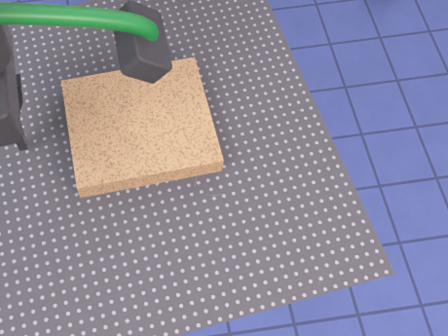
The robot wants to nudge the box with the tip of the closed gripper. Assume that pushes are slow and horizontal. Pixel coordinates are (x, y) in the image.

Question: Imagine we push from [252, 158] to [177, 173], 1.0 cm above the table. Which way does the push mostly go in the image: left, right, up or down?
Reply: left

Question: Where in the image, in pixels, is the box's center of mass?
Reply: [139, 124]

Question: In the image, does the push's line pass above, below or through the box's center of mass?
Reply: Below it

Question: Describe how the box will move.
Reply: It slides, and turns clockwise by about 20° (seen from above).
